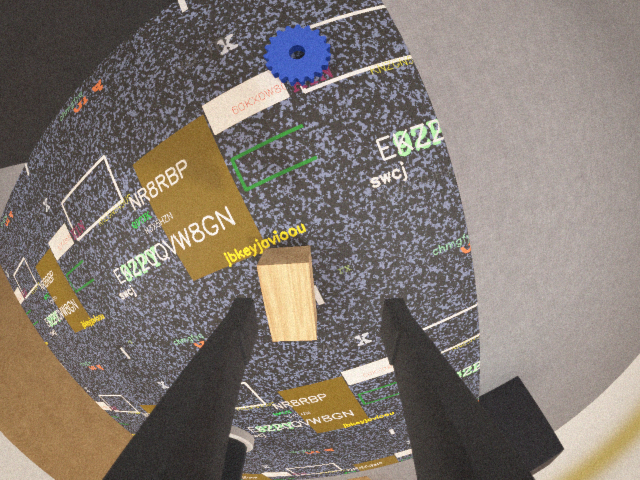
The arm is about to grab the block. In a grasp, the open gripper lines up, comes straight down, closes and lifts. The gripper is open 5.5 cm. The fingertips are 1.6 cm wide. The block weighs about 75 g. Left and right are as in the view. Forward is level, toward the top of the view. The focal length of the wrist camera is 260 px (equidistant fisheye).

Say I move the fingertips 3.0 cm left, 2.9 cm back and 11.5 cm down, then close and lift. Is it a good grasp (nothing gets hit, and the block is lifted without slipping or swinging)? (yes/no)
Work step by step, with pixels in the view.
Open fingertips: (255, 263) and (316, 263)
Their height above the table: 1.6 cm
Way in: clear.
The fingers overlap it by 2.1 cm from their tips.
Width at the pads: 4.3 cm
Once gripped, the pads press on it head-on.
Weight: about 75 g
Center of mass: (290, 295), 3.1 cm horizontally from the middle of where it's gripped
The pads can hold that.
Answer: yes
